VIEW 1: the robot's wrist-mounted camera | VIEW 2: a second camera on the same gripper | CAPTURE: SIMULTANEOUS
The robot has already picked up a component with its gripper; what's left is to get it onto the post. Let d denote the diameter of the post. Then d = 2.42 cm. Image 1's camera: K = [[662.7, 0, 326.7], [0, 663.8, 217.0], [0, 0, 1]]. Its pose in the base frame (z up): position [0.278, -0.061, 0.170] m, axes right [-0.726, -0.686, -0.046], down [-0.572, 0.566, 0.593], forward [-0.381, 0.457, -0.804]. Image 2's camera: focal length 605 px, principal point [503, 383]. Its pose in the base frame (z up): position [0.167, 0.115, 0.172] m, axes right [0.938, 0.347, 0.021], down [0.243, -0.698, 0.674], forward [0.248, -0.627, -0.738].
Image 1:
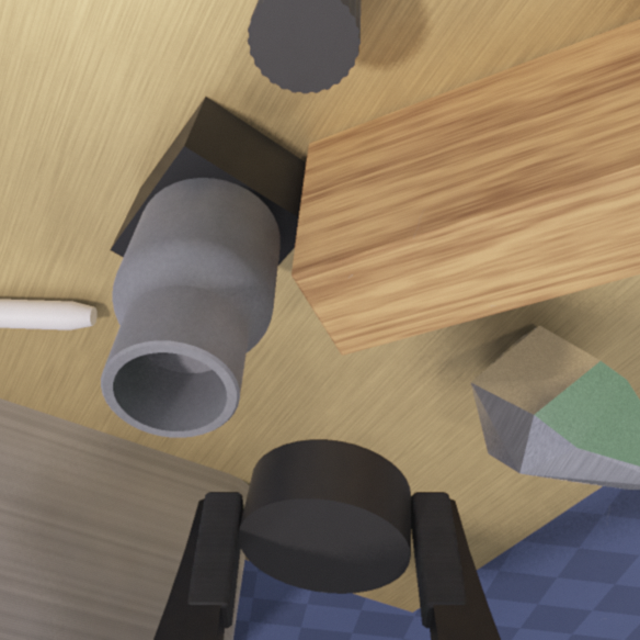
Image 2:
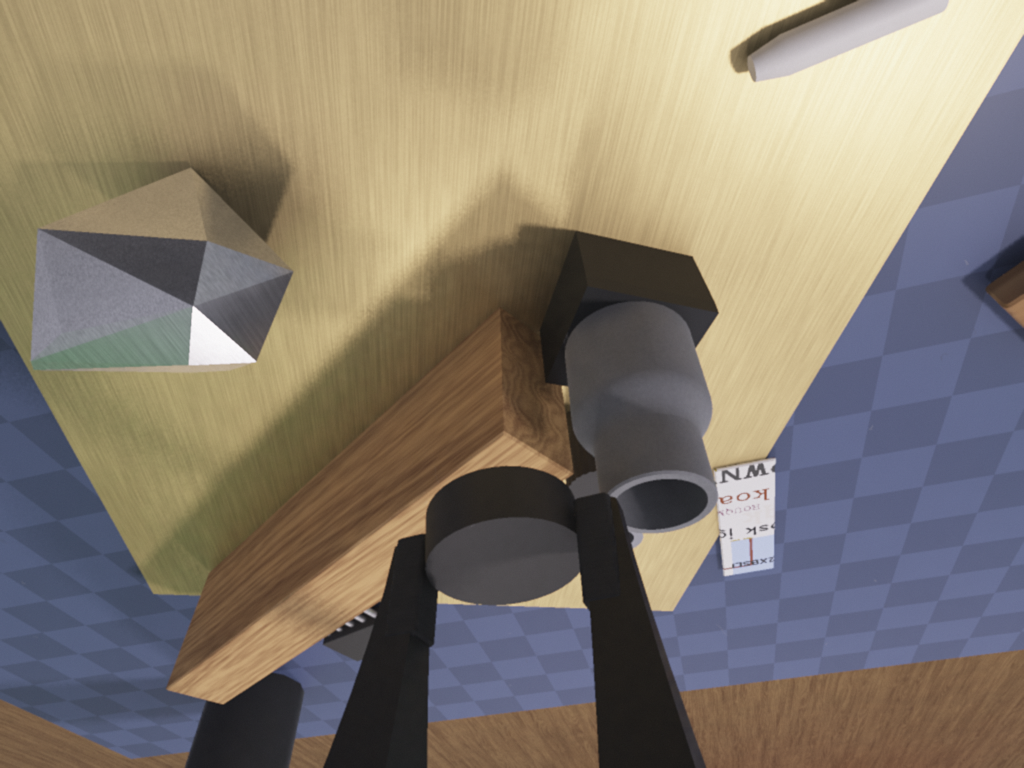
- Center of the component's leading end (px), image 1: [330, 489]
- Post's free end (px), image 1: [170, 393]
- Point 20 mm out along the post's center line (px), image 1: [143, 496]
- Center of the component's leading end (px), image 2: [501, 513]
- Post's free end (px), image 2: [659, 505]
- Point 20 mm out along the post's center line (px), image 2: [678, 598]
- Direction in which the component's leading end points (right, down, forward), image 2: [-0.09, -0.67, 0.74]
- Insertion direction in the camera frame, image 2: [0.00, -0.73, 0.69]
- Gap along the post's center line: 5.6 mm
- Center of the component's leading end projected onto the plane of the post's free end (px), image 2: [501, 489]
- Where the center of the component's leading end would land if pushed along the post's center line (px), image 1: [330, 462]

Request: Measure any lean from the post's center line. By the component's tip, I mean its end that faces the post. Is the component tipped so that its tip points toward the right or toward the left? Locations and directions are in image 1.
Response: Its tip points toward the right.

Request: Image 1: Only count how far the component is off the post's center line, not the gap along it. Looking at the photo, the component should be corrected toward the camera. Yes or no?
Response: Yes

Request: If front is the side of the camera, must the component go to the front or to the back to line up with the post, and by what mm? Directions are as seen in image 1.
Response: To the front, 14.9 mm.

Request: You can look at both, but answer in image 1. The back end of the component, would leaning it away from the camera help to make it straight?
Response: No

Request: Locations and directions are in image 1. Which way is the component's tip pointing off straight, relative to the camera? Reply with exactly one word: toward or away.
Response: toward

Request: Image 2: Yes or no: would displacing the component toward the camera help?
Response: No
